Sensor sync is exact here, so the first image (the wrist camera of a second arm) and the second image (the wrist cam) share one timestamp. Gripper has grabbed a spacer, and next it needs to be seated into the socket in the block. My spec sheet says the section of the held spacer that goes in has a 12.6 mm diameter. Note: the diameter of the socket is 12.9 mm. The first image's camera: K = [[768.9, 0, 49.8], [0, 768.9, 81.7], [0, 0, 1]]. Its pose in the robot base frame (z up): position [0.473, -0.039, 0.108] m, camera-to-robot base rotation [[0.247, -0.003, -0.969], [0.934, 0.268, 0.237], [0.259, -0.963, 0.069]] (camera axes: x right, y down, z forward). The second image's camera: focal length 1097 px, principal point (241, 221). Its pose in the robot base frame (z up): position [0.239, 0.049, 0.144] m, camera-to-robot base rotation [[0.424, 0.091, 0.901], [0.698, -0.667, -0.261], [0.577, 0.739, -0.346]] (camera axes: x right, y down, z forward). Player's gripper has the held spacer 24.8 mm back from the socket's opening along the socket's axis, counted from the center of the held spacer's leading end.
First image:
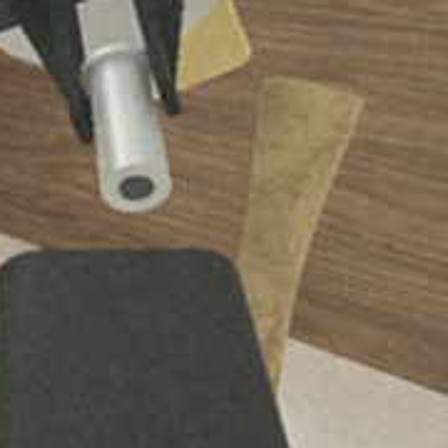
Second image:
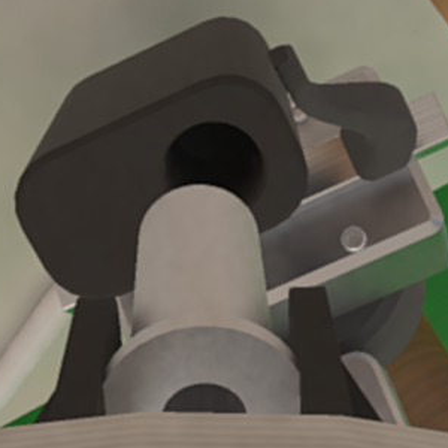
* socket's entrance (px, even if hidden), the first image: (162, 293)
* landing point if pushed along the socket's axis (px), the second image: (201, 171)
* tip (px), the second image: (198, 240)
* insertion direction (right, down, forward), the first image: [0.01, 0.55, -0.83]

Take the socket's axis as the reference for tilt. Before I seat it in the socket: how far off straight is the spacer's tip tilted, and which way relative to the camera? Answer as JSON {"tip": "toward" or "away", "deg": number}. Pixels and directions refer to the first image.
{"tip": "away", "deg": 6}
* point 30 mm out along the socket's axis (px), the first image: (141, 167)
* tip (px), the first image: (136, 188)
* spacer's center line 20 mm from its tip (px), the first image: (124, 114)
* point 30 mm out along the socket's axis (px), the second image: (212, 257)
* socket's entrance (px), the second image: (213, 171)
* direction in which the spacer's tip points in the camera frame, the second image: [-0.05, -0.42, 0.91]

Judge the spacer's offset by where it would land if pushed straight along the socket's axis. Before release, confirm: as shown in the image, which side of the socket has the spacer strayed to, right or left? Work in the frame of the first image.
Left

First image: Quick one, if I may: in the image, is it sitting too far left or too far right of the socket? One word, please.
left
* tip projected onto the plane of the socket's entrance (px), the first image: (153, 295)
